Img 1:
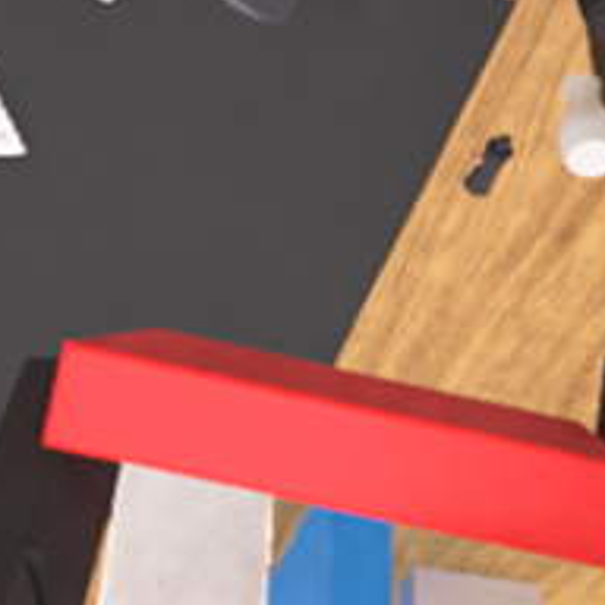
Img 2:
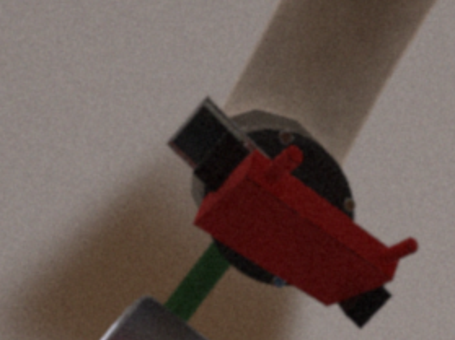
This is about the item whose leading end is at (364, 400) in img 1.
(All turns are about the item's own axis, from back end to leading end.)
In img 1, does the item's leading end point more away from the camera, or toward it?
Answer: away
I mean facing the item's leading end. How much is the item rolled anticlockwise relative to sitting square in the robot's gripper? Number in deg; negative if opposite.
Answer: 12
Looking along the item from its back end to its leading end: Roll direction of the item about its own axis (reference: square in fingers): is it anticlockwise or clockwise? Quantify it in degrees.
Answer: clockwise, 12°
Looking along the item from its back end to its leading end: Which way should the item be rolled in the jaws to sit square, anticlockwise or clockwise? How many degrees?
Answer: anticlockwise, 12°
